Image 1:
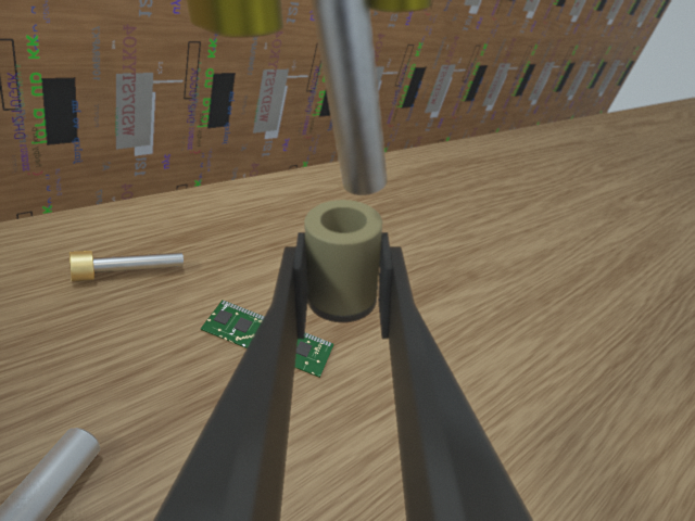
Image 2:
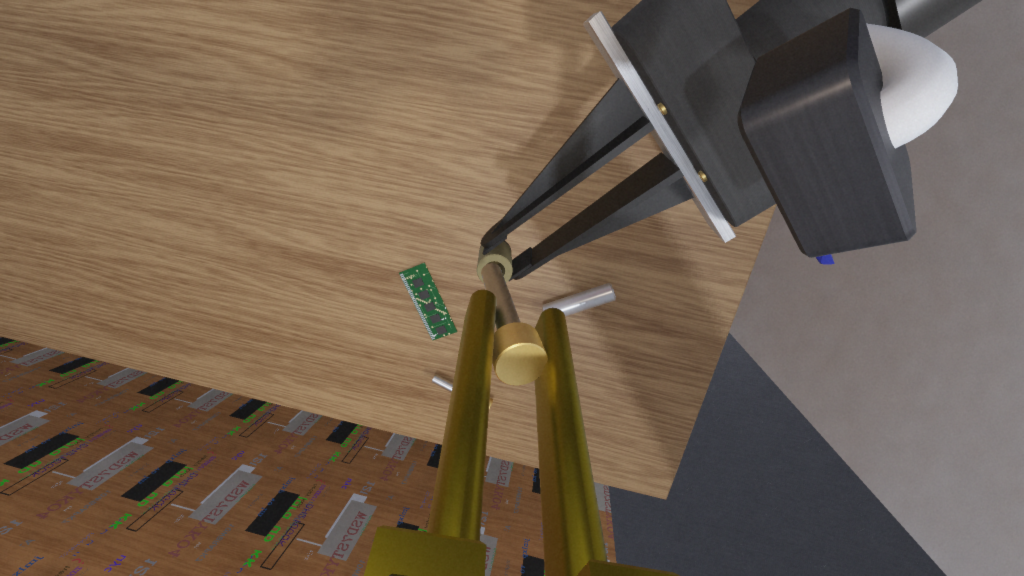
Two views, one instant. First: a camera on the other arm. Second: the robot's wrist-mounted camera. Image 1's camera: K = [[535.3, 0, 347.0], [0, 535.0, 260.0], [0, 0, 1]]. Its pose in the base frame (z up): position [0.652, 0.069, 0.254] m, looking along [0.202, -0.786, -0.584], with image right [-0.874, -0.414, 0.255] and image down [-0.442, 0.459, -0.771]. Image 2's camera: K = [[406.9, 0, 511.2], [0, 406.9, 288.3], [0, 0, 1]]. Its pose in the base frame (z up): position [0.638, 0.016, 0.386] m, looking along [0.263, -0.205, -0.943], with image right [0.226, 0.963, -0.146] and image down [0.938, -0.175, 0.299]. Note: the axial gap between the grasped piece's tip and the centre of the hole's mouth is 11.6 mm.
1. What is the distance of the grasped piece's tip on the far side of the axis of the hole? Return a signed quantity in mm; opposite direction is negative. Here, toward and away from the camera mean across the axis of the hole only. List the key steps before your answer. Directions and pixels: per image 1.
Image 1: tip at (365, 181), hole at (343, 219)
Image 2: tip at (491, 272), hole at (494, 271)
Let g be the gap along the axis, d the offset away from image 1's camera, and s the offset to the right in image 1
s ≈ 4.6 mm
In image 1 it looks 8.5 mm out along the axis: 0.83 g + 0.56 d - 0.01 s = 8.5
In image 2 it looks -1.6 mm across the axis (right is positive): -0.75 d - 0.66 s = -1.6
Solving: g = 11.6 mm, d = -1.9 mm
Answer: -1.9
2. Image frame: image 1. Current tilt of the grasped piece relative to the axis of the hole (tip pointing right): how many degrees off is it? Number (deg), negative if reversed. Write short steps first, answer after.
Tip at (365, 181)
30 mm back along its center line: (346, 47)
If it were straight, that would be at (371, 39)
The difference has a component of 25.1 px left
At about 5.46 px/mm, that's 25.1 / 5.46 = 4.6 mm
Its rear end leans asin(4.6 / 30) = 9° that way, so its tip points right
Answer: +9
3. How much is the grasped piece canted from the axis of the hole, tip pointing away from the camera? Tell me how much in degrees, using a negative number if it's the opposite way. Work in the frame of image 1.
+6
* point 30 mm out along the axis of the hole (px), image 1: (346, 96)
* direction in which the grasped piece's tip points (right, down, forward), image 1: [0.14, 0.71, 0.69]
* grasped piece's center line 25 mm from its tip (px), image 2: (499, 299)
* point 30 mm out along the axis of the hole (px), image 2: (493, 299)
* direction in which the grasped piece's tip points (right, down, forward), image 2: [-0.19, -0.50, 0.84]
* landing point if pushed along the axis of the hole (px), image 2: (491, 262)
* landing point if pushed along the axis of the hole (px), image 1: (363, 225)
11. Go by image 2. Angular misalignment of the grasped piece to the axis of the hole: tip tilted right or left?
left
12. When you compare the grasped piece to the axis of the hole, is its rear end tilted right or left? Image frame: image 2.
right
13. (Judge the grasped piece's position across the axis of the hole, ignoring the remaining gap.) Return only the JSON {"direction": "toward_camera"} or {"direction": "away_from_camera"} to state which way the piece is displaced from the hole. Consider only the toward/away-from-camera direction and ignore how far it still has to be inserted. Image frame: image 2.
{"direction": "toward_camera"}
